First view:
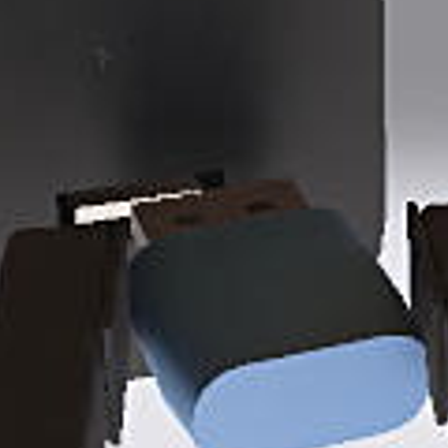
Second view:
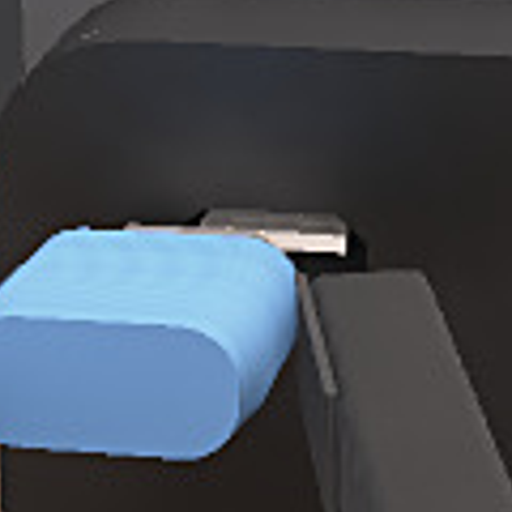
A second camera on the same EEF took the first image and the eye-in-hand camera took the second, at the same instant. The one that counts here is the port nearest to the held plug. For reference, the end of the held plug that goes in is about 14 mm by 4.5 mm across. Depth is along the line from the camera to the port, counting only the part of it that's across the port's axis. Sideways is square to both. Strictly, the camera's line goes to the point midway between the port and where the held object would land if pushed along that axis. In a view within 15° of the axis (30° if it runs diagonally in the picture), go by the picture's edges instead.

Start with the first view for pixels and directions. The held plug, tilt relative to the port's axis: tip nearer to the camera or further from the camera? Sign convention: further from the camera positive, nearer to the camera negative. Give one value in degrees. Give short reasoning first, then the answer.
If it were straight, the held plug would be seen about 27° from end-on
It's seen about 34° from end-on
Its back end leans 34 - 27 = 7° further from the camera, so its tip points nearer to the camera
So: -7

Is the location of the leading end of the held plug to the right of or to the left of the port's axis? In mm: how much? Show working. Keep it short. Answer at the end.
Tip at (210, 211), port at (142, 210)
Gap along the axis ≈ 2.7 mm
Pushed straight in, it lands at (202, 199)
Its miss has a component of 56.5 px to the right
Scale that way ≈ 11.78 px/mm
Offset = 56.5 / 11.78 = 4.8 mm
So: Right, 4.8 mm

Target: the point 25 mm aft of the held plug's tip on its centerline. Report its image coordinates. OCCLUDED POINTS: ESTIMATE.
(304, 381)

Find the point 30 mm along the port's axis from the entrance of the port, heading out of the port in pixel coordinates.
(236, 376)

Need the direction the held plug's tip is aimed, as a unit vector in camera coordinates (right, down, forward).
[-0.33, -0.31, 0.89]

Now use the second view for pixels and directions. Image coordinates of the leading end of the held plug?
(194, 256)

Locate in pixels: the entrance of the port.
(270, 244)

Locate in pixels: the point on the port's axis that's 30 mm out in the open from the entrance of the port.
(188, 441)

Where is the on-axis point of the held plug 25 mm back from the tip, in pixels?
(106, 373)

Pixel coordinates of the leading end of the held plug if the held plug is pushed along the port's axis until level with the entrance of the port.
(201, 241)

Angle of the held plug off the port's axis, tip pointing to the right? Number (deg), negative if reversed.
4

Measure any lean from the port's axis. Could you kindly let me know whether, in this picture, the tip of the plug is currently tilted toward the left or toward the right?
The tip is tilted toward the right.
